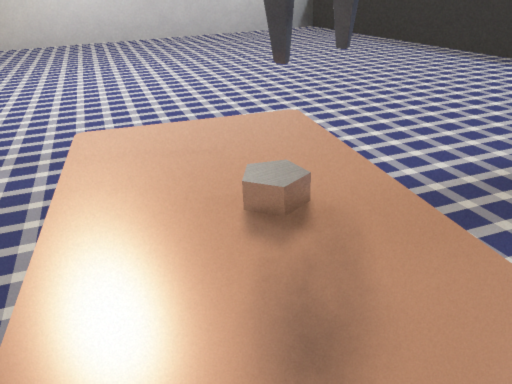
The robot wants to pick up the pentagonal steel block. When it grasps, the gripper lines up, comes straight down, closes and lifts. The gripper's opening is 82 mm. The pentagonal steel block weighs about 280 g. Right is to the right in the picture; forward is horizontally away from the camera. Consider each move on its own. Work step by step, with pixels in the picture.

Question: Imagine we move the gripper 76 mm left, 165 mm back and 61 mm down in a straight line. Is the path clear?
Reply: Path of the gripper's tip: [314, 55] to [211, 219]
Height above the table: 87 mm to 26 mm
Nothing is in the way.
Answer: Yes

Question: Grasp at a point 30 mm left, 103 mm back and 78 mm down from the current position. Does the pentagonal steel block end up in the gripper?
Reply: Open fingertips: [248, 217] and [320, 176]
Their height above the table: 9 mm
Way in: clear.
The fingers overlap it by 14 mm from their tips.
Width at the pads: 38 mm
Once gripped, the pads press on it about 20° from head-on.
Weight: about 280 g
Center of mass: [274, 186], 13 mm horizontally from the middle of where it's gripped
The pads can hold that.
Answer: Yes

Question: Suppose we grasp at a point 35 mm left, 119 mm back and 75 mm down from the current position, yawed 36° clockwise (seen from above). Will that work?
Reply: Open fingertips: [219, 210] and [339, 193]
Their height above the table: 12 mm
Way in: clear.
The fingers overlap it by 10 mm from their tips.
They only catch its edge, so the first finger pushes it aside.
Answer: No.

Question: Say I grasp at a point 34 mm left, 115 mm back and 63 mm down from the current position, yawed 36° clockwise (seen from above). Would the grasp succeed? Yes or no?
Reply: Open fingertips: [220, 189] and [340, 174]
Their height above the table: 24 mm
Way in: clear.
Between the pads: nothing. They close 2 mm short of it.
Answer: No

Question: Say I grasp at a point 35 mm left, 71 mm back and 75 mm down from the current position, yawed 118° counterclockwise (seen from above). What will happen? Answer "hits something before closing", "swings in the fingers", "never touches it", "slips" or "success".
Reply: Open fingertips: [226, 169] and [332, 176]
Their height above the table: 12 mm
Way in: clear.
The fingers overlap it by 10 mm from their tips.
They meet a corner or a slope.
That's too steep for friction to hold.
Answer: slips
